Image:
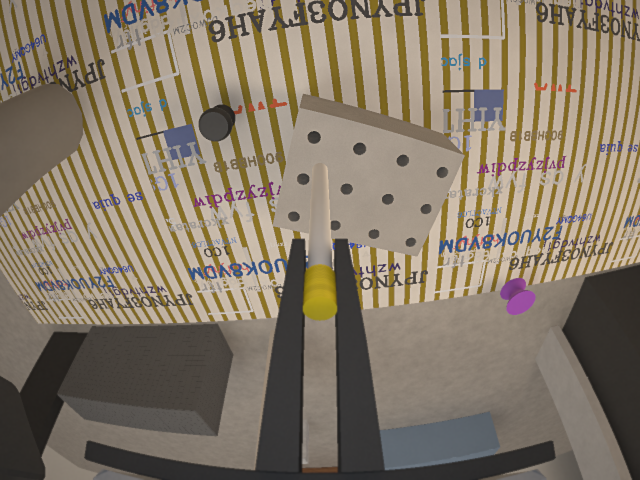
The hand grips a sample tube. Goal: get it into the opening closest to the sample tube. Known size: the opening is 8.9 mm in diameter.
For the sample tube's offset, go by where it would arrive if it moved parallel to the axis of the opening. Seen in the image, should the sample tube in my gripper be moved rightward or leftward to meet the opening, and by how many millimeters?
Leftward, 4 mm
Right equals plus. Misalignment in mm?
4 mm
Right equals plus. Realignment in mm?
-4 mm
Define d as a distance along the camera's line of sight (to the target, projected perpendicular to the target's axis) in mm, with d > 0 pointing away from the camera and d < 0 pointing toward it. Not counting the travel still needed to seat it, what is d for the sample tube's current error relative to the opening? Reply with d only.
2
